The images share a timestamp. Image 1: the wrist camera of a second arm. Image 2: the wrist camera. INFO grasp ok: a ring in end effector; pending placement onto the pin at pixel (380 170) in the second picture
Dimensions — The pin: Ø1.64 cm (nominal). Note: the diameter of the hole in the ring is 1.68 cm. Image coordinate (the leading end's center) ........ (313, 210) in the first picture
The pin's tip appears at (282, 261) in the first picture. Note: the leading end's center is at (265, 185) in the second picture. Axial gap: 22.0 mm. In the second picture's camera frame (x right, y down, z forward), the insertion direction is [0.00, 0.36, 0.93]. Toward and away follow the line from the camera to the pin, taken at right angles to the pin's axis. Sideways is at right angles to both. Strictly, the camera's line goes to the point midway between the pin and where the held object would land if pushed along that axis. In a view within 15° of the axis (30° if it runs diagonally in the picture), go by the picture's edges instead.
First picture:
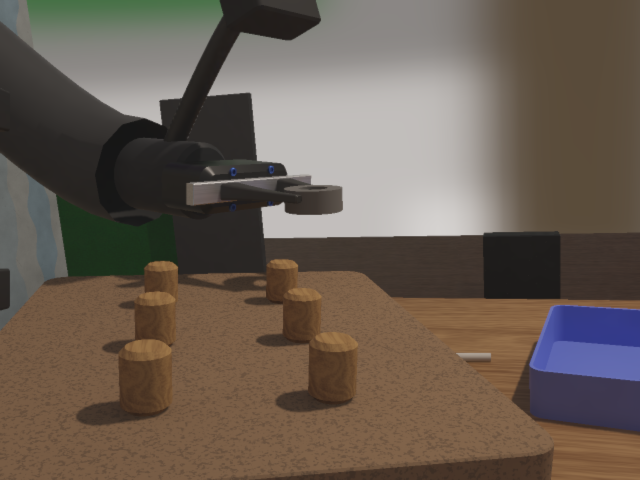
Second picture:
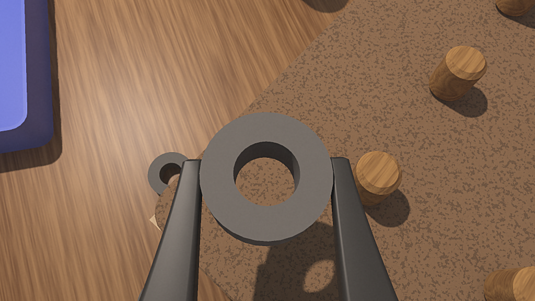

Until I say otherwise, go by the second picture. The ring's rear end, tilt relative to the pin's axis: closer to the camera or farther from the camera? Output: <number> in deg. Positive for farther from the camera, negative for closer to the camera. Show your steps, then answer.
Leading end at (265, 185)
10 mm back along its center line: (266, 176)
If it were straight, that would be at (264, 175)
The difference has a component of 0.2 px closer to the camera
At about 3.74 px/mm, that's 0.2 / 3.74 = 0.1 mm
Its rear end leans asin(0.1 / 10) = 1° that way, so its leading end points farther from the camera
Answer: -1
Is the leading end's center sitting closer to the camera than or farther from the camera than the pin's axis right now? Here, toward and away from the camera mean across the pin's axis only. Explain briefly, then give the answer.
The second picture: leading end at (265, 185), pin at (380, 170)
The first picture: leading end at (313, 210), pin at (282, 261)
Let g be the gap along the axis, d the offset away from the second picture's camera, and s the offset to the right in the second picture
s ≈ -29.6 mm
In the second picture it looks -24.2 mm out along the axis: 0.42 g + 0.88 d + 0.24 s = -24.2
In the first picture it looks 29.5 mm out along the axis: 0.98 g - 0.2 d - 0.07 s = 29.5
Solving: g = 21.9 mm, d = -29.9 mm
Answer: Closer
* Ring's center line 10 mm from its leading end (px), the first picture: (313, 193)
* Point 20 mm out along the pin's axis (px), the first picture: (282, 223)
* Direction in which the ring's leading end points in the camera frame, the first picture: [0.02, 0.98, 0.19]
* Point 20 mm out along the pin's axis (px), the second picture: (399, 149)
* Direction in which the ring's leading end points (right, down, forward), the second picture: [-0.04, 0.34, 0.94]
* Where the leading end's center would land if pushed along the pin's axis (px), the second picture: (265, 203)
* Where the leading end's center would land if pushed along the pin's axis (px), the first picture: (312, 248)
